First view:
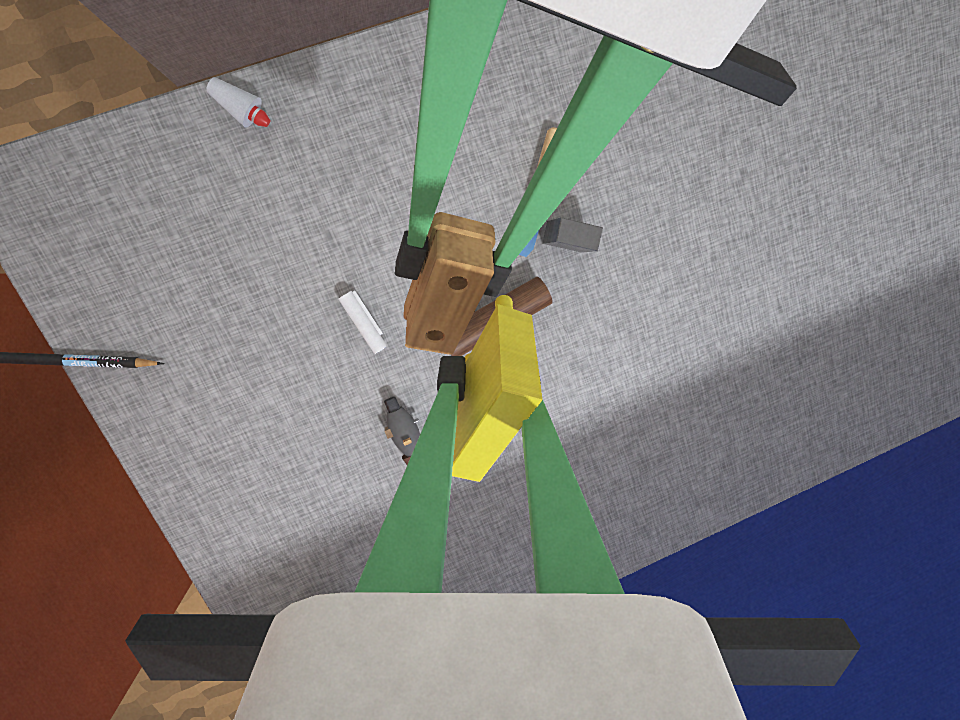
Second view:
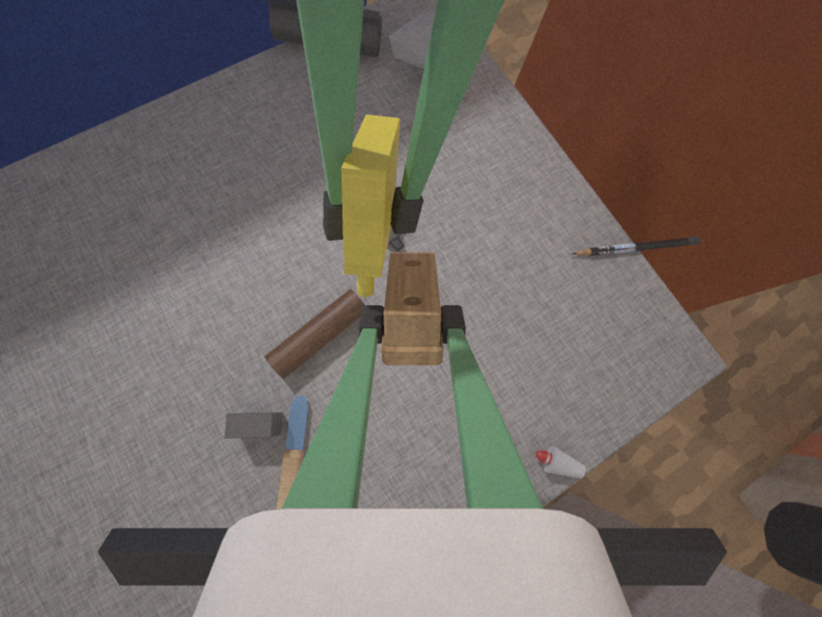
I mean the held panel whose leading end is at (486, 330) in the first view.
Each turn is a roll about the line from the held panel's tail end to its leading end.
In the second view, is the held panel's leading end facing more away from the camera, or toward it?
away
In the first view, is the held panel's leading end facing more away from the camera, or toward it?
away
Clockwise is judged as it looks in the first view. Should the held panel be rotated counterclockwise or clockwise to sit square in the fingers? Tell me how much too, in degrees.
23.0° counterclockwise
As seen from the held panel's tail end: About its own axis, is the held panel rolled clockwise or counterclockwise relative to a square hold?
clockwise
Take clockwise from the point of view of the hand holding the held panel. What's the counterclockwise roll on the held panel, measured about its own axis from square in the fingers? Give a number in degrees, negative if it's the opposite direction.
-23.0
